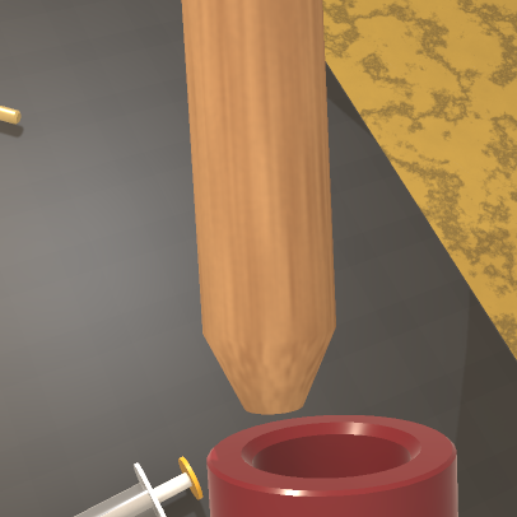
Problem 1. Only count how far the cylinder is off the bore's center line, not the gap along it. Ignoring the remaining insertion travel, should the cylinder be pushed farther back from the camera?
Yes.
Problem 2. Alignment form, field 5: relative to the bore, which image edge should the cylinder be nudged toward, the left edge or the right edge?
Right edge
